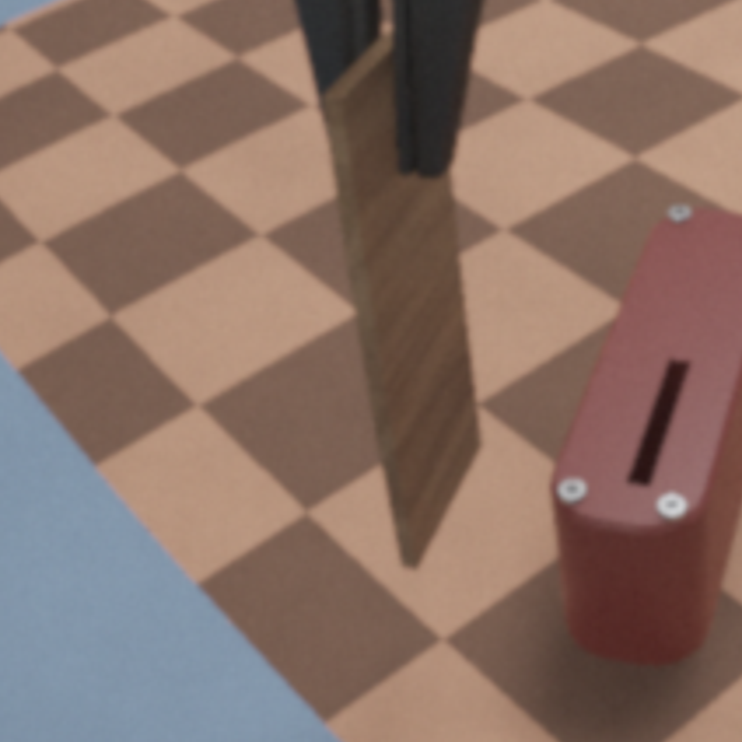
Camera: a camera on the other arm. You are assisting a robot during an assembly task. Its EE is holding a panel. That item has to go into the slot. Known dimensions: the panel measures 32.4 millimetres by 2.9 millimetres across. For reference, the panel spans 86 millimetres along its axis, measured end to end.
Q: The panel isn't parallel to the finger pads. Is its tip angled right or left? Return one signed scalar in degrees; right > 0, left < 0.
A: 2
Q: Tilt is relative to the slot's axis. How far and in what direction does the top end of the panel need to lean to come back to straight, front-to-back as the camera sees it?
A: 4° toward the camera
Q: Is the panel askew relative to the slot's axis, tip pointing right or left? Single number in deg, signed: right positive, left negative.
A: -1
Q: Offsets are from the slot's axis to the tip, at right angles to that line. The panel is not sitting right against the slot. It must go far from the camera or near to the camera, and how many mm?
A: Far from the camera, by 16.8 mm.
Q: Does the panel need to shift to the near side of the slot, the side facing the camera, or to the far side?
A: far
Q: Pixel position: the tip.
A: (443,504)
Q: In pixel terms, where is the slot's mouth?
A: (660,419)
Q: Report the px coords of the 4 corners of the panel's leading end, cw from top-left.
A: (467,444), (482,446), (417,571), (401,568)
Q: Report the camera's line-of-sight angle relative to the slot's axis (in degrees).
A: 46°
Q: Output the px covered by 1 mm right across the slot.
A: 5.4
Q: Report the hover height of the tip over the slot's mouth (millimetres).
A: 1.2 mm
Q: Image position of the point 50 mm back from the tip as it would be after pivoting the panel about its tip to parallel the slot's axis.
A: (401,276)
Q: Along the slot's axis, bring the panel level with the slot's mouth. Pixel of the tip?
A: (444,509)
